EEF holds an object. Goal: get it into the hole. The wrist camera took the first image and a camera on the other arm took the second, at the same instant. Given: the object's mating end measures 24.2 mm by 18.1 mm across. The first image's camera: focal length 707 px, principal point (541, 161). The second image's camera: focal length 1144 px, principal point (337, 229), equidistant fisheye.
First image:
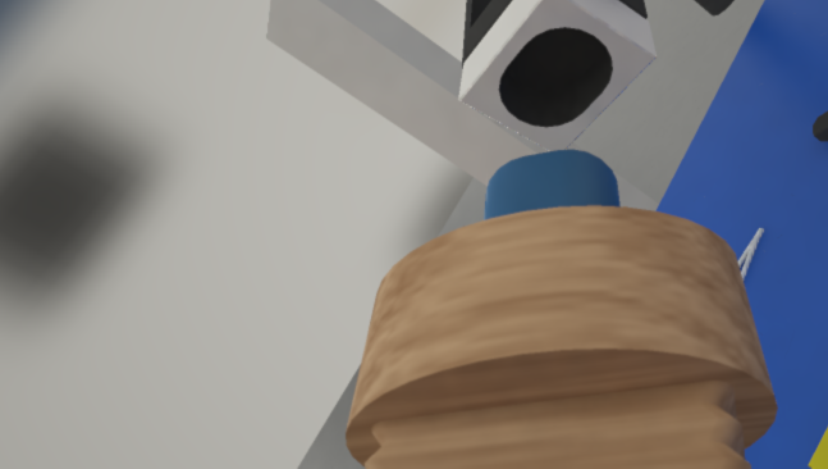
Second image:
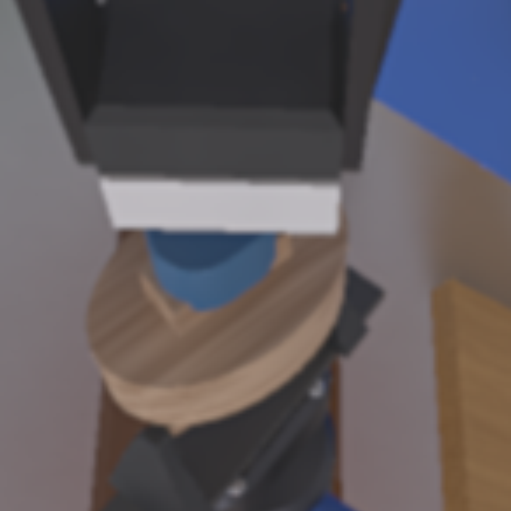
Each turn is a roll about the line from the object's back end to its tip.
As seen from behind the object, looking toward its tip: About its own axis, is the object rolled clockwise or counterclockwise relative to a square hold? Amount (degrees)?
13° counterclockwise
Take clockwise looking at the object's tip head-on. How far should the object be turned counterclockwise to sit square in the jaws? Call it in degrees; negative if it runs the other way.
13
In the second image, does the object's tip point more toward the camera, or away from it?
toward
